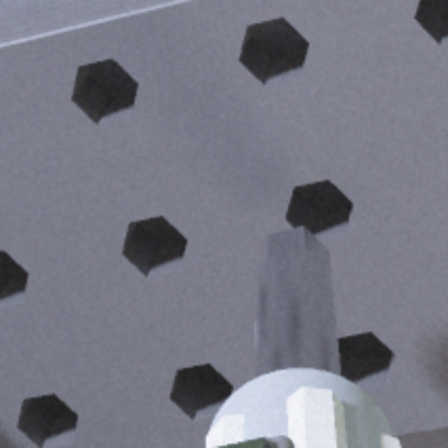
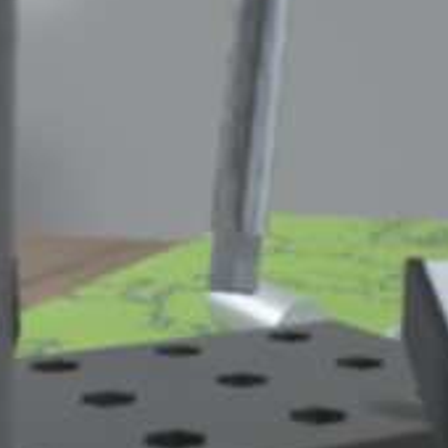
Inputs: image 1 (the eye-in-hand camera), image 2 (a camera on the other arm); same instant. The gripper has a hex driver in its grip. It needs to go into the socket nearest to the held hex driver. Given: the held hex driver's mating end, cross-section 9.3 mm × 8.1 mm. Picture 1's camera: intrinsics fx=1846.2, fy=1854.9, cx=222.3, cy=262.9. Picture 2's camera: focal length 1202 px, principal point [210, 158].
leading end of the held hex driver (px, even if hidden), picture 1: [294, 258]
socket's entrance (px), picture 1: [319, 211]
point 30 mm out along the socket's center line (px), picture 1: [293, 305]
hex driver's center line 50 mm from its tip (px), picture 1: [298, 415]
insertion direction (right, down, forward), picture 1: [0.15, -0.40, 0.90]
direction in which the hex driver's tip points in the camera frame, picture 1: [0.03, -0.32, 0.95]
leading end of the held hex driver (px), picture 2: [232, 293]
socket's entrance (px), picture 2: [241, 380]
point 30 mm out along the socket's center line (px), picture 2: [241, 198]
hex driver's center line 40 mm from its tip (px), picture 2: [257, 49]
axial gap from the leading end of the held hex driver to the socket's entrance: 15 mm
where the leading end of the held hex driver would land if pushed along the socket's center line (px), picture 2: [232, 381]
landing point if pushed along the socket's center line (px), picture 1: [306, 214]

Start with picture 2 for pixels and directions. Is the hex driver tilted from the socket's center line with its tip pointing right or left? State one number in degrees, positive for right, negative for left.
-5.9

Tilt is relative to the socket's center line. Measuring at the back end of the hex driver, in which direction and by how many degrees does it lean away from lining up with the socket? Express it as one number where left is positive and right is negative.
-5.9°

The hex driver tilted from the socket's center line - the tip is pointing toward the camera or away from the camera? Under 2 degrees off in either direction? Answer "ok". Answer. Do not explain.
toward

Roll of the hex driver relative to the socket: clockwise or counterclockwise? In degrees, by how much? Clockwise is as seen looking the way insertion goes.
clockwise, 1.1 degrees

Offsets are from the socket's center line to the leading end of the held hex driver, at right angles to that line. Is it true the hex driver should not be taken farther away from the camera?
No

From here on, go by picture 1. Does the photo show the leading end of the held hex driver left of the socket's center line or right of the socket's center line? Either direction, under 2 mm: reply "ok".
ok
